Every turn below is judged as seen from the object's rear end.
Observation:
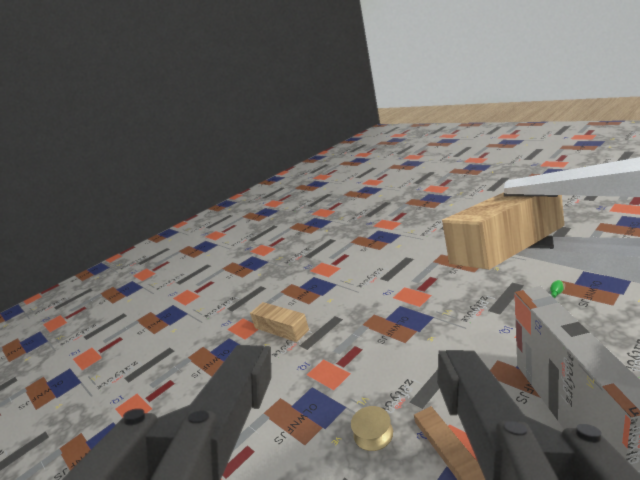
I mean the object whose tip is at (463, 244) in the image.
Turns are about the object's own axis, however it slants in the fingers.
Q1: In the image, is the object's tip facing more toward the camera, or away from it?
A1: Toward
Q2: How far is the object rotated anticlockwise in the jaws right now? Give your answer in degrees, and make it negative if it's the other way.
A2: -8
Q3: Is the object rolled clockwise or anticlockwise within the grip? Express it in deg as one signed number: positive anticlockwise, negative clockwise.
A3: -8
